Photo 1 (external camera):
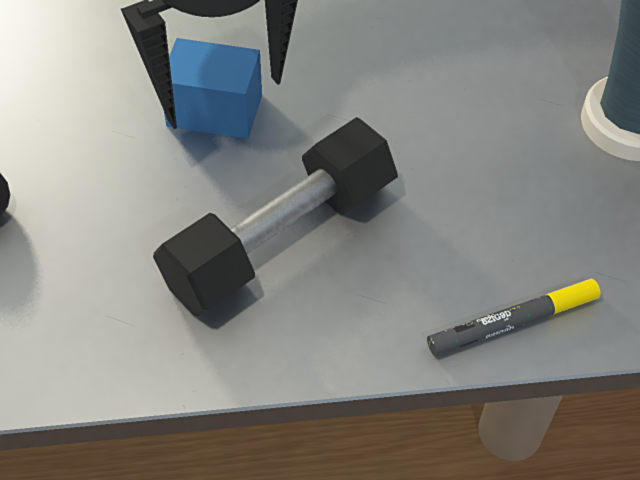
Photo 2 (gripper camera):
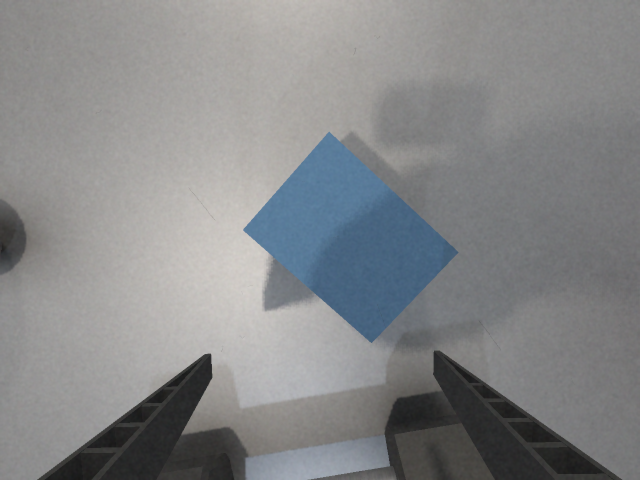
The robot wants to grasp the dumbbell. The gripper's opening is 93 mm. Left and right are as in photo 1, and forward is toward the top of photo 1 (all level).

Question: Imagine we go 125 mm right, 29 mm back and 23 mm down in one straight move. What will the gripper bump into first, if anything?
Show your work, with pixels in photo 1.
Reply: Path of the gripper's tip: [225, 102] to [378, 148]
Height above the table: 62 mm to 39 mm
After 121 mm, a finger hits the dumbbell at [322, 172].
Answer: The dumbbell
